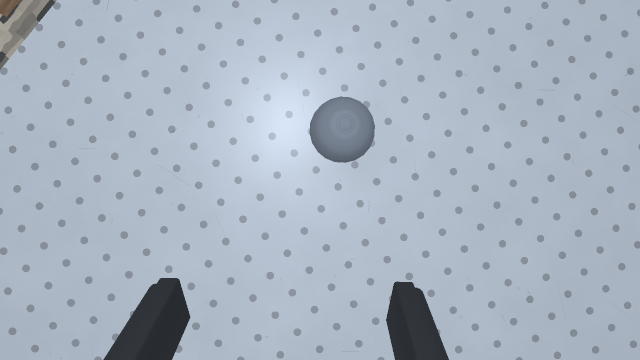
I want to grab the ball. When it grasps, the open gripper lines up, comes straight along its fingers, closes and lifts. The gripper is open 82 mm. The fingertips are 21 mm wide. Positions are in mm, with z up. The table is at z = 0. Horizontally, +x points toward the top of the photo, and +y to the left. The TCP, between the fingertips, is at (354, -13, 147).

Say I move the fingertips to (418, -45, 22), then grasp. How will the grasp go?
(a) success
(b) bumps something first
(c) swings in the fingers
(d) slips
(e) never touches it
d
